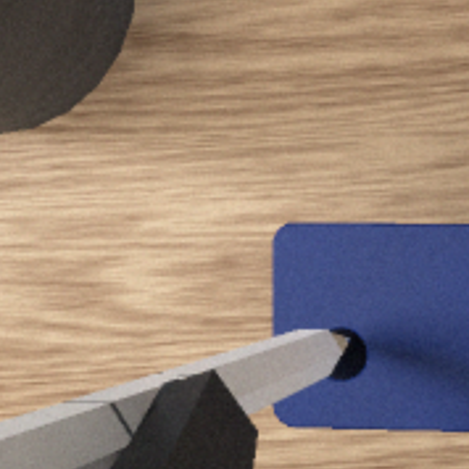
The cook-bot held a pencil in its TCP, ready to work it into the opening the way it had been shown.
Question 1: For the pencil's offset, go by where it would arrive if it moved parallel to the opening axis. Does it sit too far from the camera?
No.

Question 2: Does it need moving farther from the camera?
Yes.

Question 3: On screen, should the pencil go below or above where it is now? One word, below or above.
below

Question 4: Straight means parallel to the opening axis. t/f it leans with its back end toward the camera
true

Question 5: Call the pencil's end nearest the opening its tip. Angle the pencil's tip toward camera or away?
toward

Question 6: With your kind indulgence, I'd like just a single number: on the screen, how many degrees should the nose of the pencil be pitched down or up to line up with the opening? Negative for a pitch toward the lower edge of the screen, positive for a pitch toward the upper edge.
-4°

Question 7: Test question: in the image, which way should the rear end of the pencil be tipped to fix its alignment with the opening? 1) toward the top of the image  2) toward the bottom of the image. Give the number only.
1

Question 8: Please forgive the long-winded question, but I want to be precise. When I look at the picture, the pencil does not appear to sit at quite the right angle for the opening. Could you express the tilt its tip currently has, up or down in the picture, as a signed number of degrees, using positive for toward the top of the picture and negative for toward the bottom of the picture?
+4°
